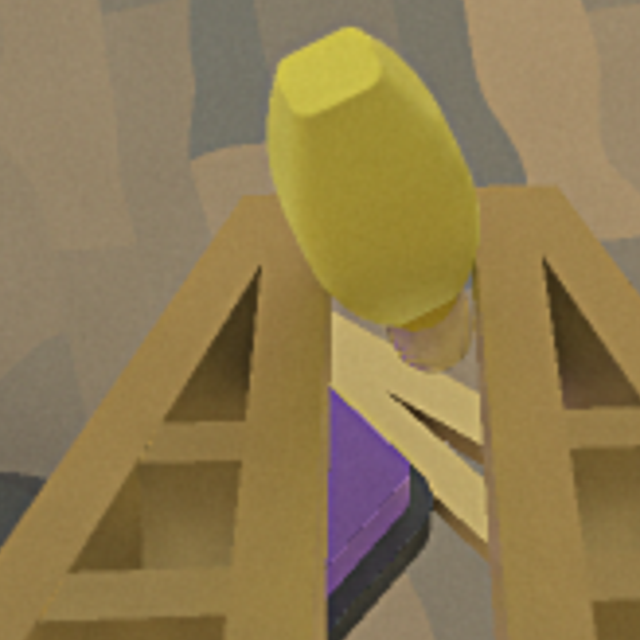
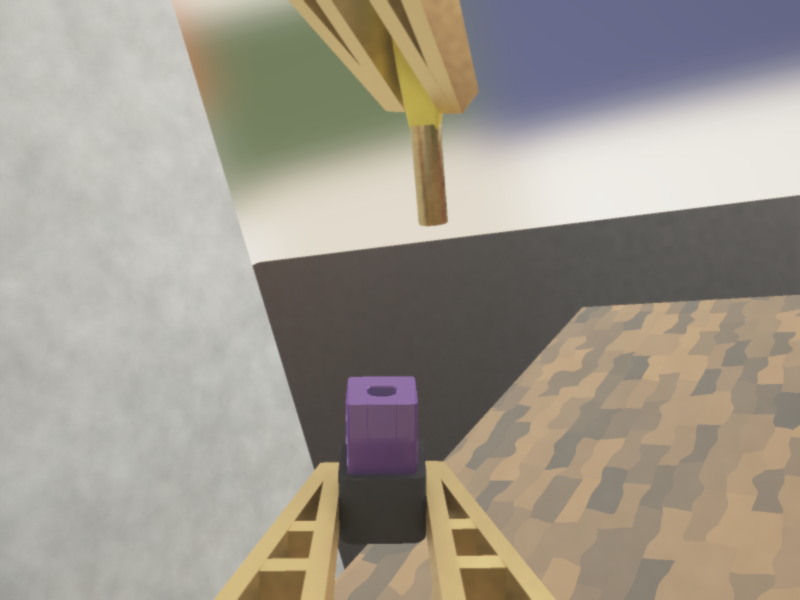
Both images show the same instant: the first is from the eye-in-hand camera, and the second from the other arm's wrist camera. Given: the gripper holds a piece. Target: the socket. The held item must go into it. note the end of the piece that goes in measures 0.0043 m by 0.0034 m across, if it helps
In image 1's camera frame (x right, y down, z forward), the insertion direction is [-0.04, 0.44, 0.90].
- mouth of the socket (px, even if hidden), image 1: [283, 473]
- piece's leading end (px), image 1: [432, 330]
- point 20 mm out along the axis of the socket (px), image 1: [271, 411]
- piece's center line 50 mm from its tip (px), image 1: [346, 115]
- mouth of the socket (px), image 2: [381, 389]
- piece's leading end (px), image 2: [433, 223]
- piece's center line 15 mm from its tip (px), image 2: [424, 117]
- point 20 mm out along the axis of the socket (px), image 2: [380, 270]
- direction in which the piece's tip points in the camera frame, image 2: [0.09, 0.96, 0.27]
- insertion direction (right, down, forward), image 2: [0.00, 0.96, 0.29]
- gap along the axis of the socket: 28 mm
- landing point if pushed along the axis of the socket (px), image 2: [430, 401]
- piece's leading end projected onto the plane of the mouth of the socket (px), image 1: [426, 428]
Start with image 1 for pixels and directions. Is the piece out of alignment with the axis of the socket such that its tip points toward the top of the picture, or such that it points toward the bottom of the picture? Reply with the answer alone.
up
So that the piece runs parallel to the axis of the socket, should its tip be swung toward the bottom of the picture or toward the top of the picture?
down
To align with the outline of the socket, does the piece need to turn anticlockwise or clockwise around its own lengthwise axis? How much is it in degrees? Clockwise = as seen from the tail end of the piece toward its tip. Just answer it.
anticlockwise, 21.5 degrees
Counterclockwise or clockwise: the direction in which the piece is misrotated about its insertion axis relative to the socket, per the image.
clockwise
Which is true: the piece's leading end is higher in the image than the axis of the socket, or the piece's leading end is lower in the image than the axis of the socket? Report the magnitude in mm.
higher, 3 mm
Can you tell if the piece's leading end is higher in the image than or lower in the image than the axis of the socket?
higher
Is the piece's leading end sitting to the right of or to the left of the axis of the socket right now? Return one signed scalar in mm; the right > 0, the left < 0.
8
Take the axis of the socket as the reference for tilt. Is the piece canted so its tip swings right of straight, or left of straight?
Right
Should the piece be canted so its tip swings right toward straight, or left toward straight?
Left
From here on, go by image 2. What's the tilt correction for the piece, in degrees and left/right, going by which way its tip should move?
5.3° left
